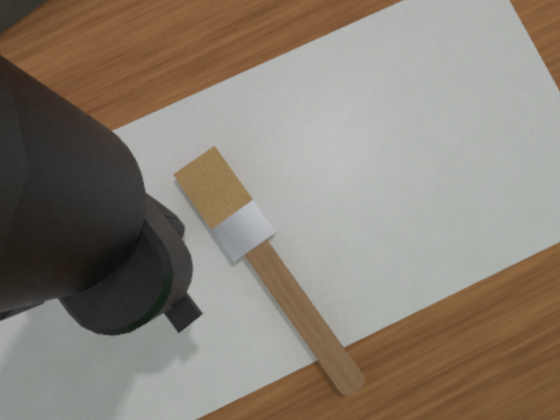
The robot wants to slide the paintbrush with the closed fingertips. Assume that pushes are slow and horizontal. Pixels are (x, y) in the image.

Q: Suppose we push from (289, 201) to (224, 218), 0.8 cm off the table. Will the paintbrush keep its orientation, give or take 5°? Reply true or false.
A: false
